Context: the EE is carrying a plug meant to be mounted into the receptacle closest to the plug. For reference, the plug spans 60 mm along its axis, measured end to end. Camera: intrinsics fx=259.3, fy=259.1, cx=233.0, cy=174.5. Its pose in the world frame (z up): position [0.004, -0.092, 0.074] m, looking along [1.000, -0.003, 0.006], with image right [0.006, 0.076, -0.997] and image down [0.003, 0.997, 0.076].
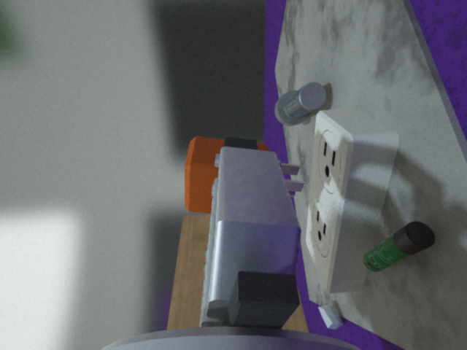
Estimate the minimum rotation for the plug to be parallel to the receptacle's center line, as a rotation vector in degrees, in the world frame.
[-10, 5, 0]
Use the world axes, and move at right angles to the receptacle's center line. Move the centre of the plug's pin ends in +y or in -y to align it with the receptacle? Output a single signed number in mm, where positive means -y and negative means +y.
+11.3
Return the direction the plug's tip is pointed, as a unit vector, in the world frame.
[0.09, 0.18, -0.98]
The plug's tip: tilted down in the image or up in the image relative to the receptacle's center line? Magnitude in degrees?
down, 10°
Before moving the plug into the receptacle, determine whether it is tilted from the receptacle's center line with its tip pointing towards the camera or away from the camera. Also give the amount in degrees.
away, 5°
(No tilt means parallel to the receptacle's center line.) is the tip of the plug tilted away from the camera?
yes
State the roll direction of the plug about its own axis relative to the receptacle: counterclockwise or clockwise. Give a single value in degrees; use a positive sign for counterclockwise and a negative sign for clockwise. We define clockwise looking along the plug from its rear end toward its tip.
-14
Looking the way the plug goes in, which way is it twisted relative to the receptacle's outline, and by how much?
Clockwise, 14°
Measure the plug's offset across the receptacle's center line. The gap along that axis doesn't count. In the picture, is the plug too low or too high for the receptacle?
It's too low in the picture.
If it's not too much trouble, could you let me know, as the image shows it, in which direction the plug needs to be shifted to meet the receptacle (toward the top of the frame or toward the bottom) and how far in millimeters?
Toward the top of the frame, 11.4 mm
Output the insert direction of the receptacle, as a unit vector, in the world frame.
[0.00, 0.00, -1.00]
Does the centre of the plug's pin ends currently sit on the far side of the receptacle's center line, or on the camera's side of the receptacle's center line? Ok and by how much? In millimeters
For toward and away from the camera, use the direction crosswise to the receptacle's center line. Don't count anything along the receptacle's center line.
camera's side, 3.5 mm
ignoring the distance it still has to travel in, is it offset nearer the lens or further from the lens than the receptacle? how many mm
nearer the lens, 3.5 mm
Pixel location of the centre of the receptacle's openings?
(328, 162)
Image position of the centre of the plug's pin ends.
(298, 185)
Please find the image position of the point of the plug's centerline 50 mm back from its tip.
(205, 175)
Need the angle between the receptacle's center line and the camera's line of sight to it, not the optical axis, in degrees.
70°
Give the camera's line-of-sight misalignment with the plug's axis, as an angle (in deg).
71°
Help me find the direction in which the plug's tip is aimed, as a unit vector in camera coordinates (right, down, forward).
[0.99, 0.10, 0.08]
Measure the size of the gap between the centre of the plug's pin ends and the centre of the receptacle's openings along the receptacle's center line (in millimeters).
18.5 mm
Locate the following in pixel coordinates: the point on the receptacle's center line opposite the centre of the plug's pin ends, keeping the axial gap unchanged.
(295, 164)
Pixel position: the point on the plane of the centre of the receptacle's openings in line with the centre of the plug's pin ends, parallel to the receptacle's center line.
(332, 182)
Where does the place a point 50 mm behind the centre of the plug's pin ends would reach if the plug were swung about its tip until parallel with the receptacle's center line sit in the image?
(206, 192)
